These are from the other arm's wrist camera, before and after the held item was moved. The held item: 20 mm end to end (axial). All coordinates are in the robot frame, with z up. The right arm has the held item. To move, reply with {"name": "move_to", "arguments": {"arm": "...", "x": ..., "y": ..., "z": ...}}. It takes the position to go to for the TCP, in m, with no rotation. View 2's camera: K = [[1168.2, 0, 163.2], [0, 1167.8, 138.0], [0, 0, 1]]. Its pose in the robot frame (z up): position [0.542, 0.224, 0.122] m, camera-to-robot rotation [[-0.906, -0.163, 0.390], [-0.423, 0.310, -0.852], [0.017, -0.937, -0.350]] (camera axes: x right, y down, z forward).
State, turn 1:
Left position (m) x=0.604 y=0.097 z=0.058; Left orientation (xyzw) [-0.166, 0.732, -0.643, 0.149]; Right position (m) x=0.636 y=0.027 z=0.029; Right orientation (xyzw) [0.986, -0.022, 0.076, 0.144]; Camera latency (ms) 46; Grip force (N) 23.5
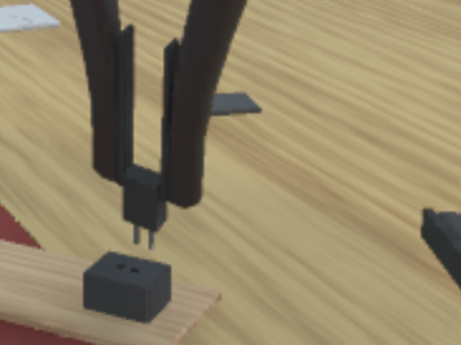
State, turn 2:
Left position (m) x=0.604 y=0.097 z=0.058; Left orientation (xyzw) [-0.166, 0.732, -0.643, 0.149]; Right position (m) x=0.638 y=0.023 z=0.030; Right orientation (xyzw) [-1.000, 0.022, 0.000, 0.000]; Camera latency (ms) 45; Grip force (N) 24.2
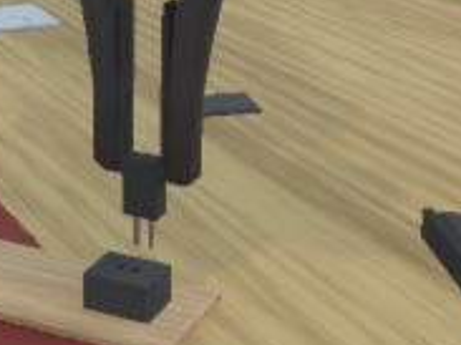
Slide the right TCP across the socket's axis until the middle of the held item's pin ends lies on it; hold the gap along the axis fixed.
{"name": "move_to", "arguments": {"arm": "right", "x": 0.639, "y": 0.029, "z": 0.030}}
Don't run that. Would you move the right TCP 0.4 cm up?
{"name": "move_to", "arguments": {"arm": "right", "x": 0.638, "y": 0.023, "z": 0.034}}
